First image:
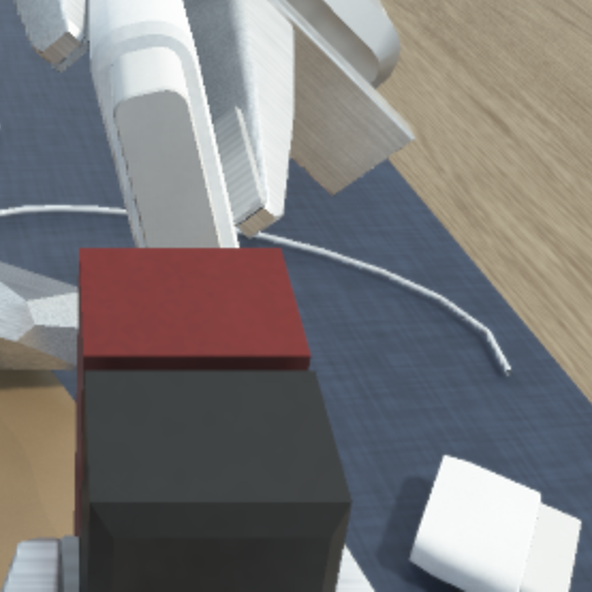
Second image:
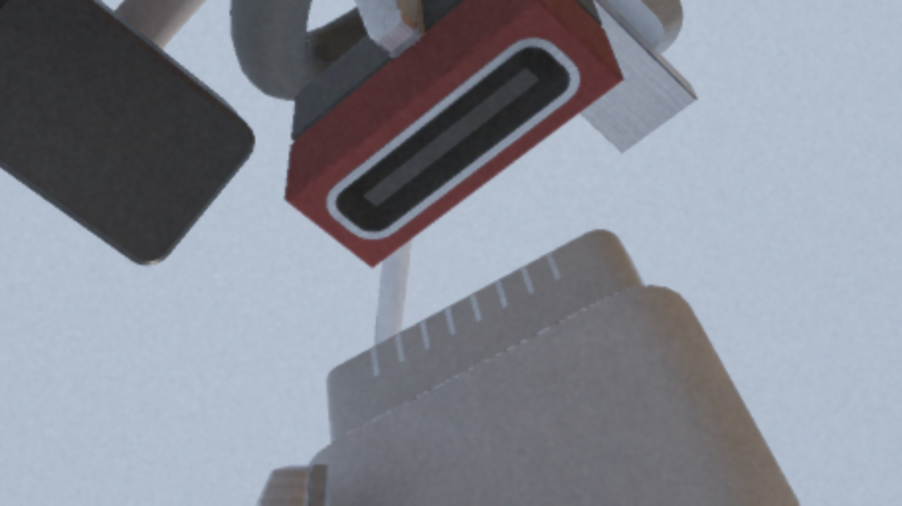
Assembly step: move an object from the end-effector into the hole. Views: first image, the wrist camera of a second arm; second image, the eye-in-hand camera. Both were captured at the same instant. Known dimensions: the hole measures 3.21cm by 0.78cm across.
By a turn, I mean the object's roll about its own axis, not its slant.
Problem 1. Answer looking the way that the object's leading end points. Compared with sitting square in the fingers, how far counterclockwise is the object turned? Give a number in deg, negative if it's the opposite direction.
+30

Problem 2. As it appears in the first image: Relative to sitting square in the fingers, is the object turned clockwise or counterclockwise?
Clockwise

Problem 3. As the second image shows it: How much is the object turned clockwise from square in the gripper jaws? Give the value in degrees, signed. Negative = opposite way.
-30

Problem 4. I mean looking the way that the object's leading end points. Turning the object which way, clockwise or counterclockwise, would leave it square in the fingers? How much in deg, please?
30° clockwise
